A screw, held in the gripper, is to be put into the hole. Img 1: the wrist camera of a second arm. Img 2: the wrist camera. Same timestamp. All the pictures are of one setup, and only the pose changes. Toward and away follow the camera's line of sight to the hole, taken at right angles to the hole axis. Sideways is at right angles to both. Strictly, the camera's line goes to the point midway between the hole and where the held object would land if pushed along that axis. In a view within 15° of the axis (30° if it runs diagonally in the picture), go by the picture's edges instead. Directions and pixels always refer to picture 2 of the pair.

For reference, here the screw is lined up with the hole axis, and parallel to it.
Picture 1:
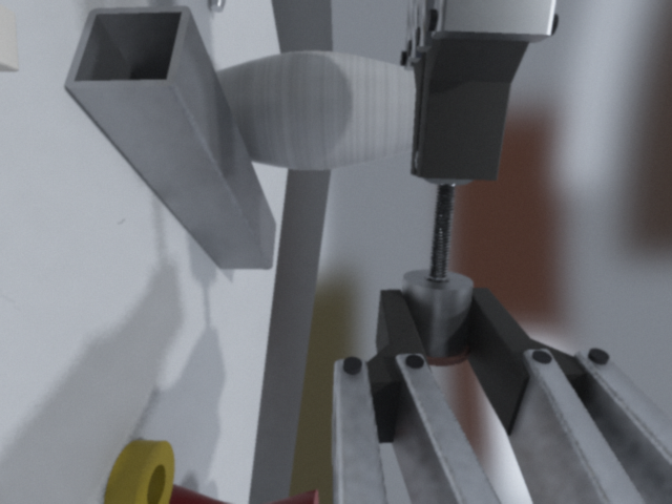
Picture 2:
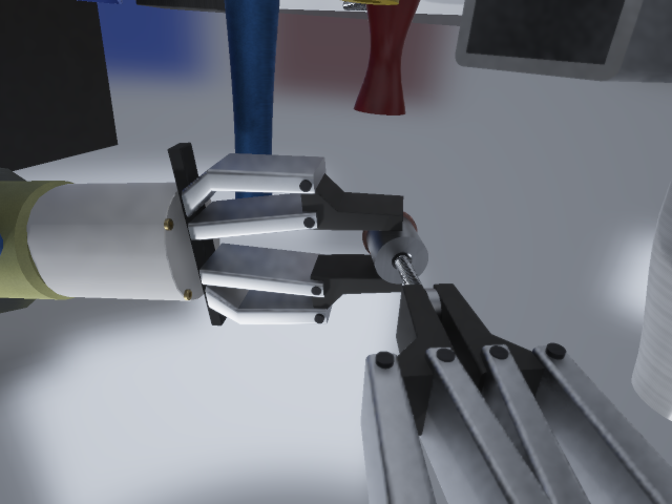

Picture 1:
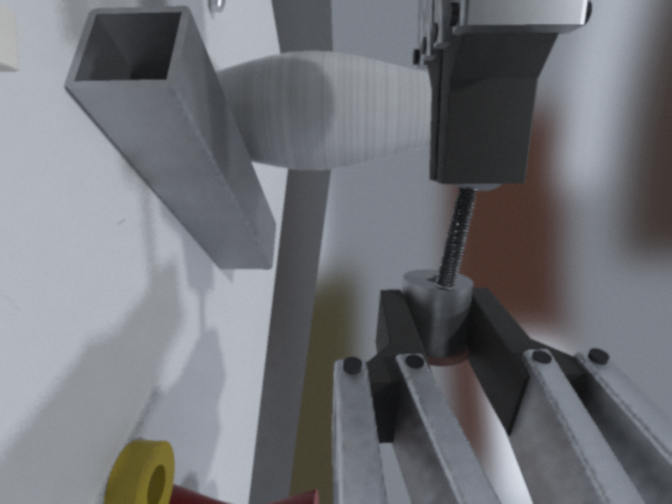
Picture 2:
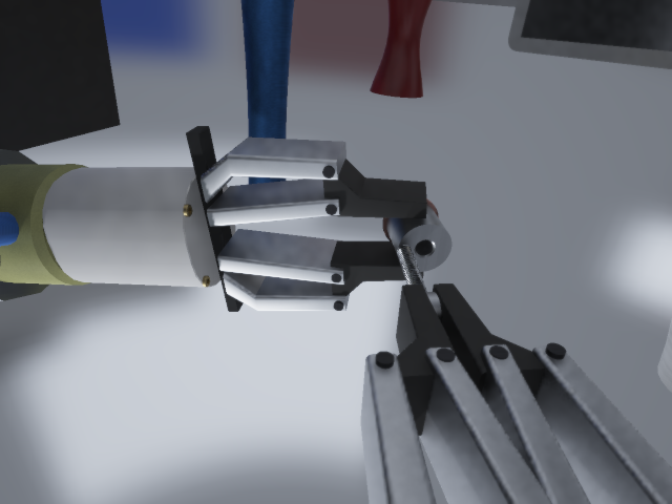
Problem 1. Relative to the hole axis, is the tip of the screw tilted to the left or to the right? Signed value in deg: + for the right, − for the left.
4

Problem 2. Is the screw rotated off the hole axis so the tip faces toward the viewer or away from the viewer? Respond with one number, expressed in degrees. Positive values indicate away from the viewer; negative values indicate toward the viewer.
-7

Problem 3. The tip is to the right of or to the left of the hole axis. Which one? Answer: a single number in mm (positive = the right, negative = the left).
-7

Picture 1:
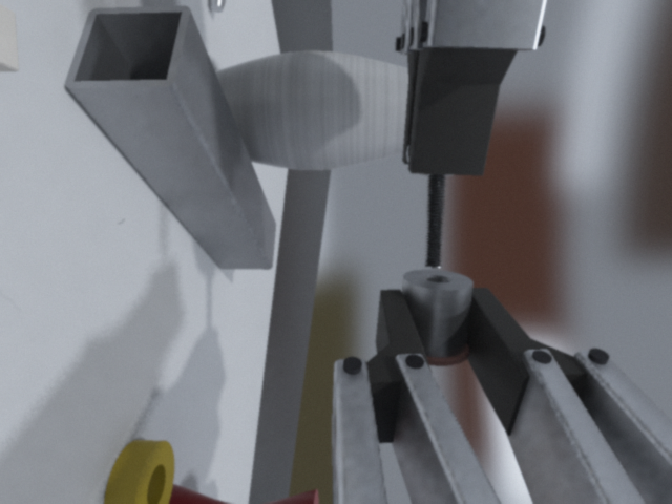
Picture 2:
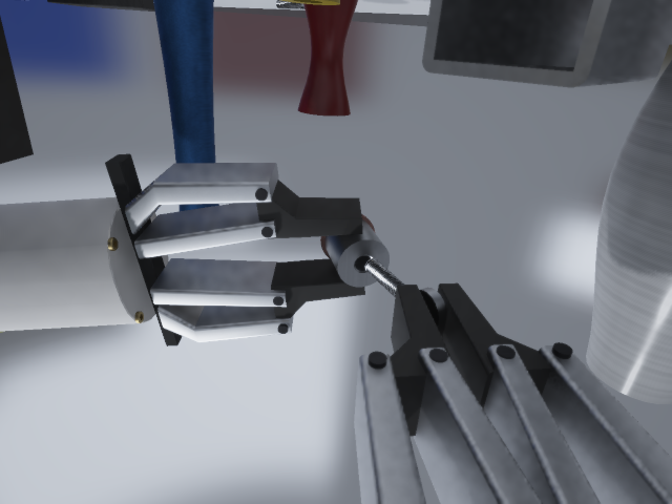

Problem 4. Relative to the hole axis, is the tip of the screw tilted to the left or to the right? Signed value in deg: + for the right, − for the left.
-10

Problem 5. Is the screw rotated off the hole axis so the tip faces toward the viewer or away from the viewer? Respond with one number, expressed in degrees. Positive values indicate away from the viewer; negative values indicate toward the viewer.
-6

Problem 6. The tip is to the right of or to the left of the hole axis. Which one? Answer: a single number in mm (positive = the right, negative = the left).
2

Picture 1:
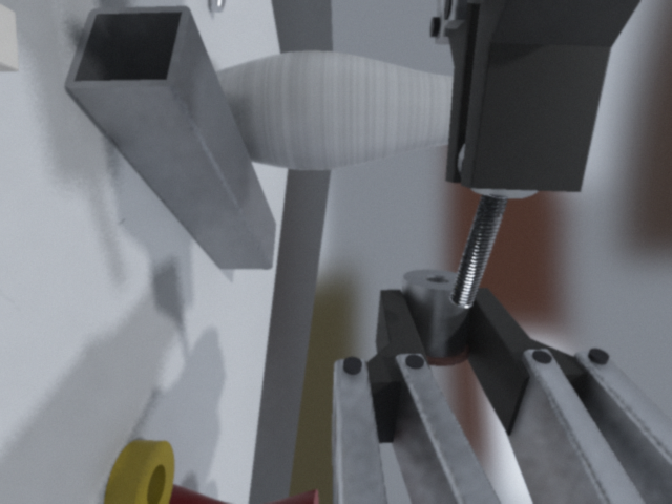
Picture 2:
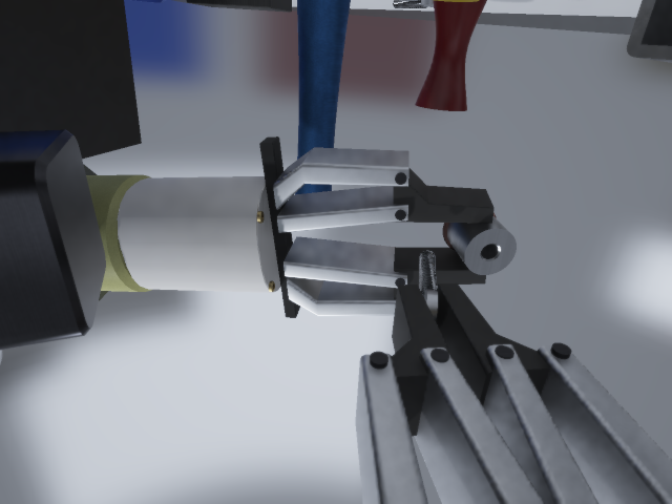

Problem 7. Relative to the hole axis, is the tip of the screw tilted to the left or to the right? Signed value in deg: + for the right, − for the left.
15

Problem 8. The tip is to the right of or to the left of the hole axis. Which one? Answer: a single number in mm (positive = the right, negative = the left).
-21

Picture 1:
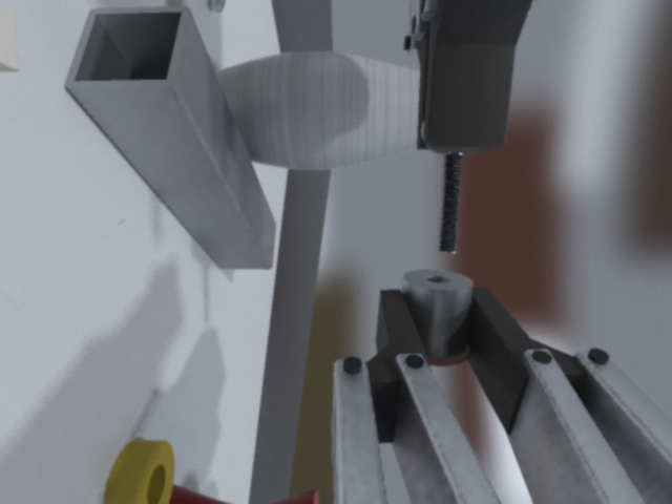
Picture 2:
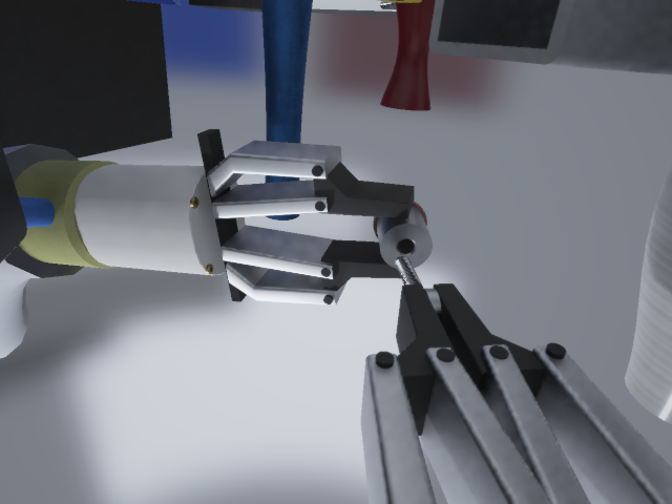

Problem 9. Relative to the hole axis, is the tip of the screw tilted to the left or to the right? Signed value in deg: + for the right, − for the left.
-7

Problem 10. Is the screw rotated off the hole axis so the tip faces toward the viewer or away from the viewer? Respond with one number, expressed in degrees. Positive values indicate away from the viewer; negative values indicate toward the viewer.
-2

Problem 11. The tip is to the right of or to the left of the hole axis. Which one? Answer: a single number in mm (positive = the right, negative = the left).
-3

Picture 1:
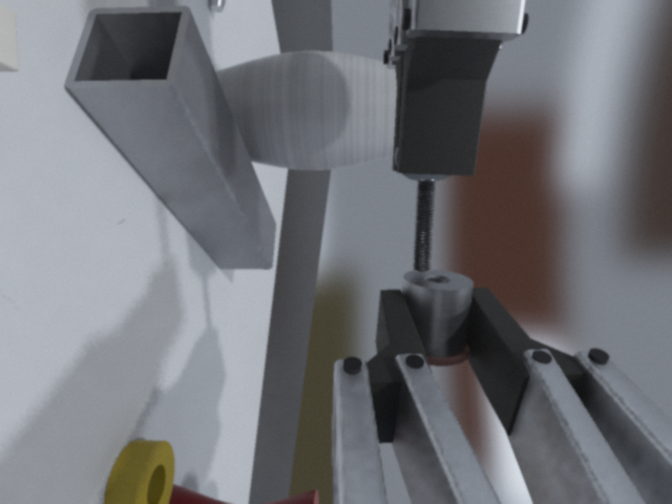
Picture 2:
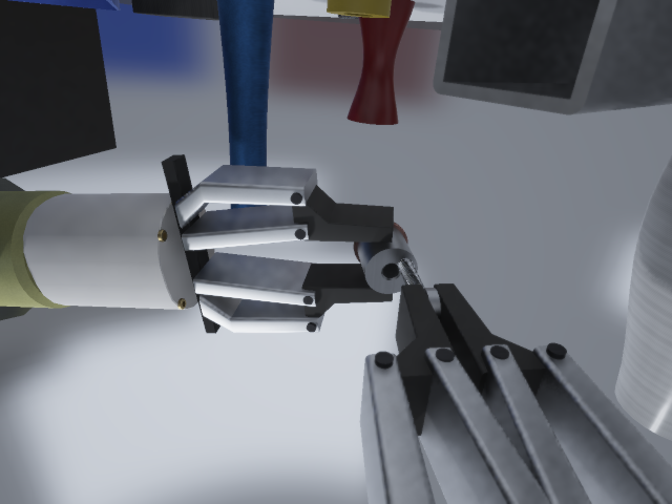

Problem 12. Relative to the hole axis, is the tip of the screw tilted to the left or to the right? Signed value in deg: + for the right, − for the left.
1

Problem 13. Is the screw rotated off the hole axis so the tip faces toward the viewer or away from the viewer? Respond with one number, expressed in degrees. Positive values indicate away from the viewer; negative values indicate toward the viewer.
3

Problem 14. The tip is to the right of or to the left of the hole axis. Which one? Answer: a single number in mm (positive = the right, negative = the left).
6
